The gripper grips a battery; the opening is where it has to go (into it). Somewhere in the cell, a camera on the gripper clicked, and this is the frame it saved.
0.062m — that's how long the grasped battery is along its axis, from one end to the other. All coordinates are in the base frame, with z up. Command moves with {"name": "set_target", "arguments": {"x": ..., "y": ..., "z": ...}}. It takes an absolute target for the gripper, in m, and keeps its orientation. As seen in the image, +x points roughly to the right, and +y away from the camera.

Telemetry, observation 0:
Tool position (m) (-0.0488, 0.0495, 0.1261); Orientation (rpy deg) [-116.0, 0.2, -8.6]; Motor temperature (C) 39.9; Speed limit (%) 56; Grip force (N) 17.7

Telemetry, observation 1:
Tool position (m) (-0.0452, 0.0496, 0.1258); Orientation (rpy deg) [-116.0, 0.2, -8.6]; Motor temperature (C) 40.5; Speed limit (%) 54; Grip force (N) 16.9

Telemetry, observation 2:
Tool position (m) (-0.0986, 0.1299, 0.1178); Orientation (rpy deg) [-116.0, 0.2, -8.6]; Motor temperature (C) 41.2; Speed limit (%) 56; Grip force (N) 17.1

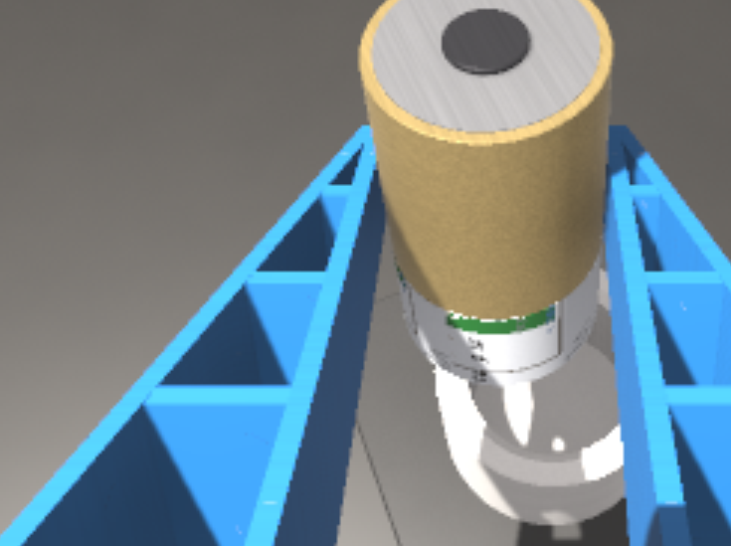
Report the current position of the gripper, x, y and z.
(-0.0986, 0.1299, 0.1178)
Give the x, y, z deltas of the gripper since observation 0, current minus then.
(-0.0498, 0.0804, -0.0083)
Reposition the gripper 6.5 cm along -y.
{"name": "set_target", "arguments": {"x": -0.0986, "y": 0.0649, "z": 0.1178}}
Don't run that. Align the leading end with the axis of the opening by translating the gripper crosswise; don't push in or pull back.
{"name": "set_target", "arguments": {"x": -0.0888, "y": 0.1321, "z": 0.1178}}
